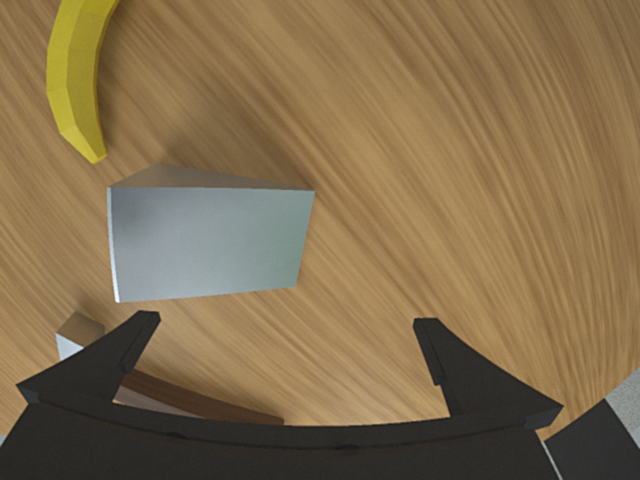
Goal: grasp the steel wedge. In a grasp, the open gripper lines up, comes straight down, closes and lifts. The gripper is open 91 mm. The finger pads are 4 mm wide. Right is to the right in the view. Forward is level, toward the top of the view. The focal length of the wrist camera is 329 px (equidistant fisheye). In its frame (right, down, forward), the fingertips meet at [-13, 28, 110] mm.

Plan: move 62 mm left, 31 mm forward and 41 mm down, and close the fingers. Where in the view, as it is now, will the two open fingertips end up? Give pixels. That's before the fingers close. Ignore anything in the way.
[78, 205] and [249, 201]

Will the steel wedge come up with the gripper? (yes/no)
no

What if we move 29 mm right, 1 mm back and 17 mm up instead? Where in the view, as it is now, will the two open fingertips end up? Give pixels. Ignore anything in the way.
[226, 356] and [504, 349]

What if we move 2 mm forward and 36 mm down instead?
[189, 265] and [393, 268]

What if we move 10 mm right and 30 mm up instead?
[154, 376] and [466, 379]
